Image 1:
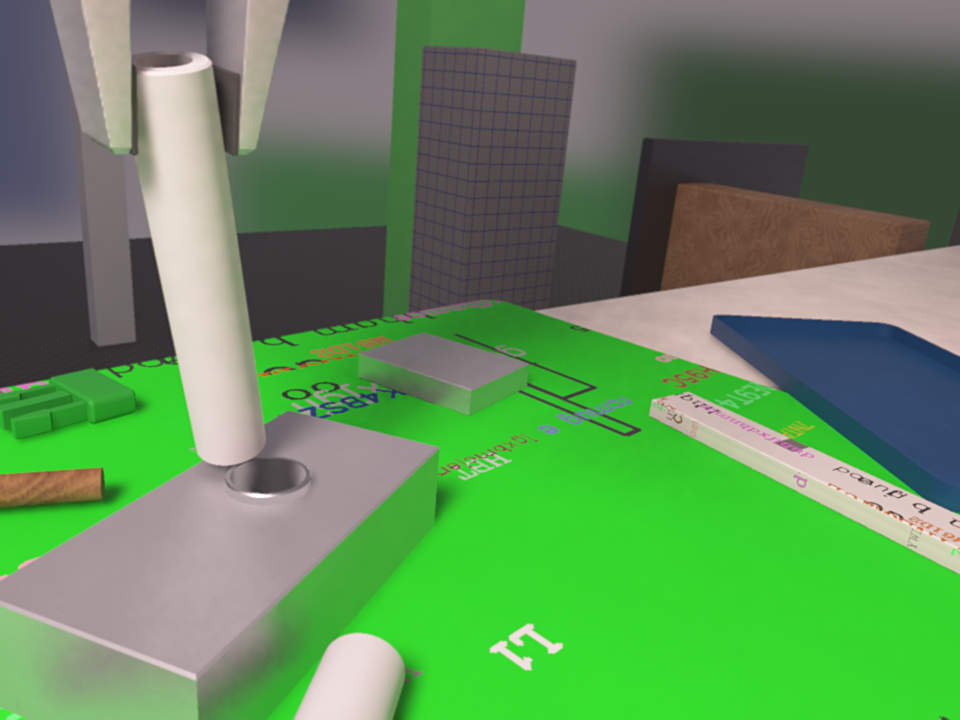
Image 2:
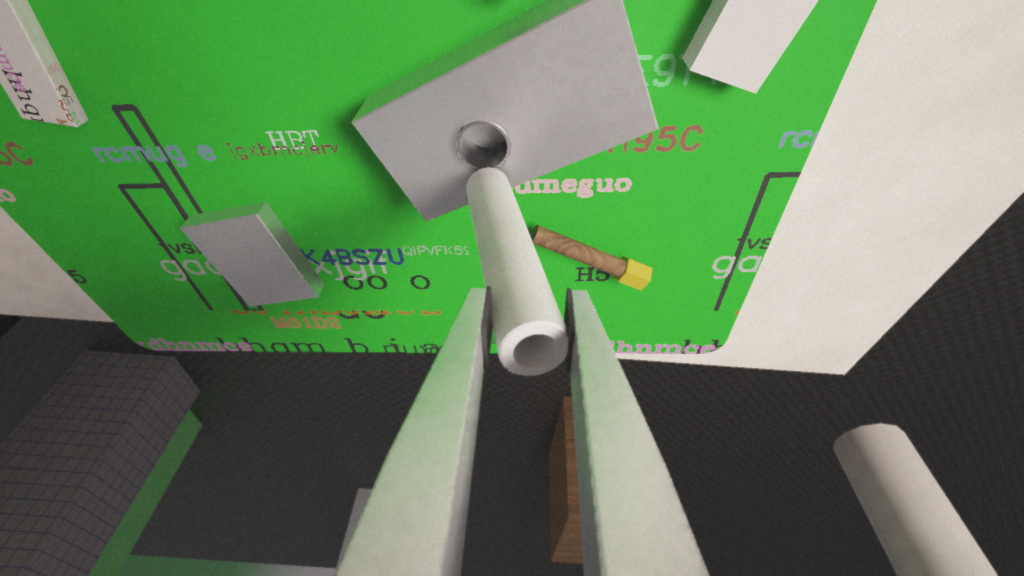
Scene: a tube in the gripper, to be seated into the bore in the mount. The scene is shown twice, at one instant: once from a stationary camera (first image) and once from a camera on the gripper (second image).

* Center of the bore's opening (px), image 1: (268, 474)
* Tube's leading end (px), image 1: (231, 443)
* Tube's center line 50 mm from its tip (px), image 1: (203, 282)
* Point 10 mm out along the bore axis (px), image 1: (268, 440)
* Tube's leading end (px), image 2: (488, 188)
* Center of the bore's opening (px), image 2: (483, 147)
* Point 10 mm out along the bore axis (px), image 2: (481, 159)
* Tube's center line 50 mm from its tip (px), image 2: (505, 247)
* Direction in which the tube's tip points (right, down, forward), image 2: [-0.16, -0.58, 0.80]
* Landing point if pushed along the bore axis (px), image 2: (488, 185)
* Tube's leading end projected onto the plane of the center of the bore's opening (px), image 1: (231, 451)
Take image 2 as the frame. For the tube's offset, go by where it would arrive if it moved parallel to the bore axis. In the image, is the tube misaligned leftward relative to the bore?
No
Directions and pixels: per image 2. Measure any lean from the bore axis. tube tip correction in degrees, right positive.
10
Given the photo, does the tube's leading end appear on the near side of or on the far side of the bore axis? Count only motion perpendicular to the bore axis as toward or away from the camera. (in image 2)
Far side
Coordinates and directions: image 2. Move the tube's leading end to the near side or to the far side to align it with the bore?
Near side
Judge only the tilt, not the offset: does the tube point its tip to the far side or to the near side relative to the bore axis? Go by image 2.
Far side
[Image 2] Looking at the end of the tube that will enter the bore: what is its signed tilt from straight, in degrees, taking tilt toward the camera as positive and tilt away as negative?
-11°
